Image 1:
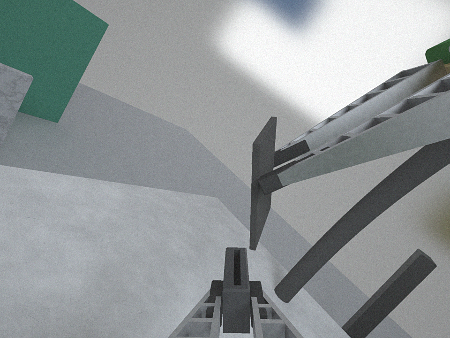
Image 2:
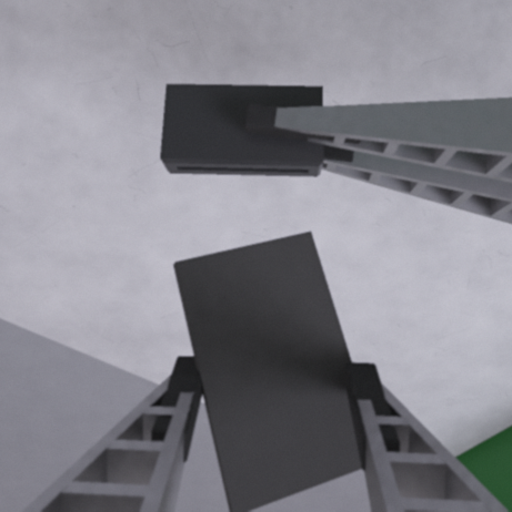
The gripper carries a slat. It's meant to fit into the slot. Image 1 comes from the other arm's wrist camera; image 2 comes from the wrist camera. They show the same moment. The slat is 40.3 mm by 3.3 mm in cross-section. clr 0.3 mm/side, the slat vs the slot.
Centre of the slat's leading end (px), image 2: (244, 246)
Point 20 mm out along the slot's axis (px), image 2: (239, 234)
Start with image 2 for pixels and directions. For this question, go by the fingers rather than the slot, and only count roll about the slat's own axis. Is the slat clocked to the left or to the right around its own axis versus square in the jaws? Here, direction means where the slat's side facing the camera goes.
Right
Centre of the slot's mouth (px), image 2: (242, 169)
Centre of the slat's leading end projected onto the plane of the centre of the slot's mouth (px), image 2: (247, 156)
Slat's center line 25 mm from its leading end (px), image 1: (263, 190)
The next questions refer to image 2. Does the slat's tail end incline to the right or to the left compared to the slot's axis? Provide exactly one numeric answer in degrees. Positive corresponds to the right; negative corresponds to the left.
17
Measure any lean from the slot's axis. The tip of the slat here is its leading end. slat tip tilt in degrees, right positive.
-17
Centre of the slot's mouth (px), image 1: (237, 265)
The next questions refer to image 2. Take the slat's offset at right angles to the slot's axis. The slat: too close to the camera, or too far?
Too close
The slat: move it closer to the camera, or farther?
Farther
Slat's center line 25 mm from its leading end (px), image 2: (269, 338)
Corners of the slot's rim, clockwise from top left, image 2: (175, 166), (308, 169), (307, 173), (177, 170)
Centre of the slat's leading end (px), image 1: (261, 226)
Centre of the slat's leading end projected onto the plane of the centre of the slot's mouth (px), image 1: (260, 267)
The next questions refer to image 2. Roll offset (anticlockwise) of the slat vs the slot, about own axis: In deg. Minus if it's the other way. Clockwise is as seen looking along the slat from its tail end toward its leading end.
-18
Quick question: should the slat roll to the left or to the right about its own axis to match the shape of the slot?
Left
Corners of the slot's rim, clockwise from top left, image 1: (234, 249), (239, 249), (240, 285), (233, 284)
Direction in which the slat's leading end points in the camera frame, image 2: [-0.26, -0.90, 0.35]
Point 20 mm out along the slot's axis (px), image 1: (236, 234)
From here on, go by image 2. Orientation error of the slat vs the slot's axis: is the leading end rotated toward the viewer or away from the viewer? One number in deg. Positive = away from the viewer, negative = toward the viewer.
1
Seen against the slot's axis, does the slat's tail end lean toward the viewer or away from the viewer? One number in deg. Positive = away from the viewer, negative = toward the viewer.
-1
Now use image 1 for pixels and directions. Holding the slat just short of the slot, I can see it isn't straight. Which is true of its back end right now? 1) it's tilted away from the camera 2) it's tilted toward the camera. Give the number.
2
